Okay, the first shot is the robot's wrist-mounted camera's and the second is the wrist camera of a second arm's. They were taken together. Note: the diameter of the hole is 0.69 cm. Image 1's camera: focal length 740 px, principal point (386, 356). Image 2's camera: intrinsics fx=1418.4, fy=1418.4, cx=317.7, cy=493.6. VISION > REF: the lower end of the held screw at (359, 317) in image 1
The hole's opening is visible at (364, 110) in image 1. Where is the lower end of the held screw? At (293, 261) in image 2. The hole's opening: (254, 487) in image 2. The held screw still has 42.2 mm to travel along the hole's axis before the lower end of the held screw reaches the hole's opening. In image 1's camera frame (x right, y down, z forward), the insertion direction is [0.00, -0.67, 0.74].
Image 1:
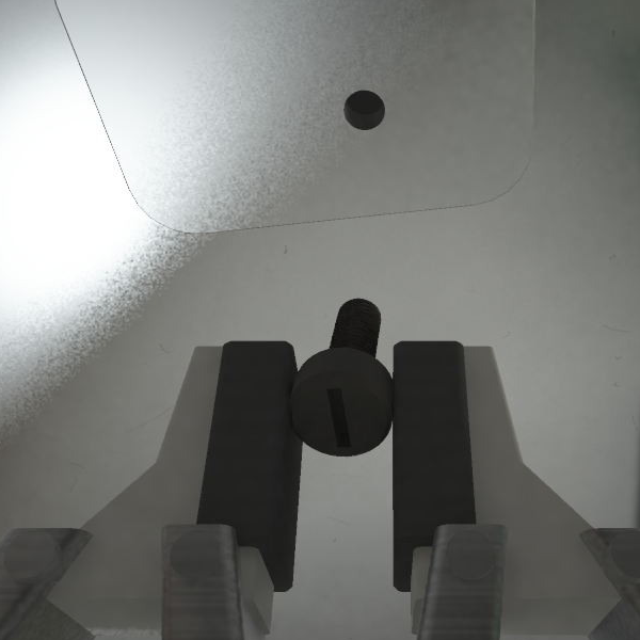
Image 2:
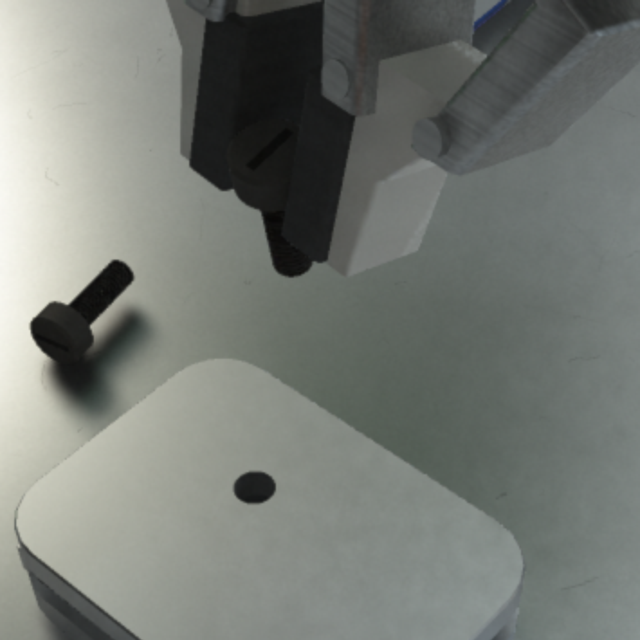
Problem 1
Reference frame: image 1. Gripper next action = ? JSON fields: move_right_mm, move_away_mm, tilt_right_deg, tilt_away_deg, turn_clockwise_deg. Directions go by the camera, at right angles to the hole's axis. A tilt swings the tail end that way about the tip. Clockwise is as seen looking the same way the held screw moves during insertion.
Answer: {"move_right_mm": -0.7, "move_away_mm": -10.1, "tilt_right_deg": 4, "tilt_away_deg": 11, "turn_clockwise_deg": 0}
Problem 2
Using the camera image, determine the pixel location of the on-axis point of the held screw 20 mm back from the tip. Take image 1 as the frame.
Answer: (342, 402)
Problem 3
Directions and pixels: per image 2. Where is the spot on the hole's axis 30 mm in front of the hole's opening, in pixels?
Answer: (243, 357)
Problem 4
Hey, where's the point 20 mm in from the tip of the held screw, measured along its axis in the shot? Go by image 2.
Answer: (273, 165)
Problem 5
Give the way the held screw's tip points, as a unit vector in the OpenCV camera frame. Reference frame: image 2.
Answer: [0.11, 0.48, 0.87]
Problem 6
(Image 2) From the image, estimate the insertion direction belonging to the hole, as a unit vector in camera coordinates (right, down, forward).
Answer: [0.02, 0.63, 0.78]
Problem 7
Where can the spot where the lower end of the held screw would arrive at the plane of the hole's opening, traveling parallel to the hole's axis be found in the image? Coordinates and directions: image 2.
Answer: (301, 455)
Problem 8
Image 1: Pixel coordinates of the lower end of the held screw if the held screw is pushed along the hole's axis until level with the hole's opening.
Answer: (365, 165)
